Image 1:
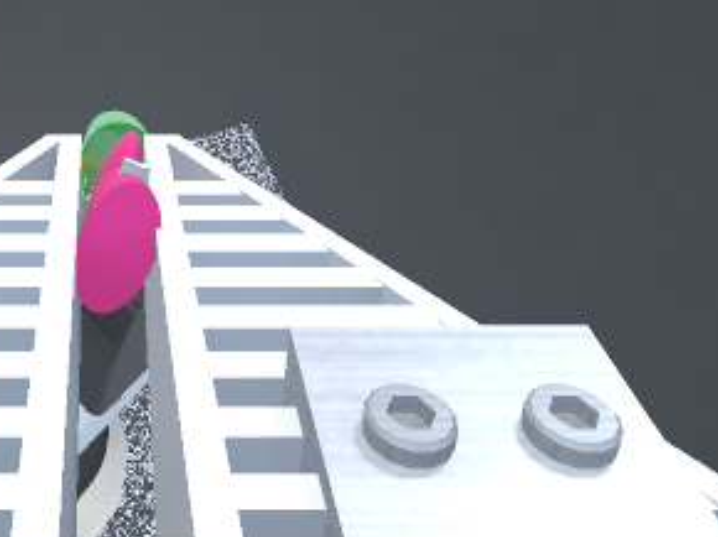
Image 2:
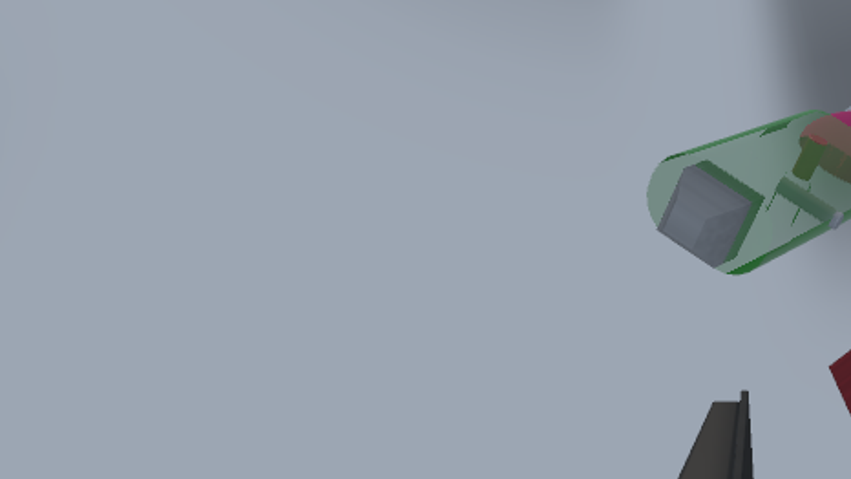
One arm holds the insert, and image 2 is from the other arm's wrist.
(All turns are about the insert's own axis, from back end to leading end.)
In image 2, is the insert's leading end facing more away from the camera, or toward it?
Toward

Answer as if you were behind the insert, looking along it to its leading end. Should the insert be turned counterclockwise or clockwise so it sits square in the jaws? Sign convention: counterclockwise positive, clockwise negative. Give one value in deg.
21
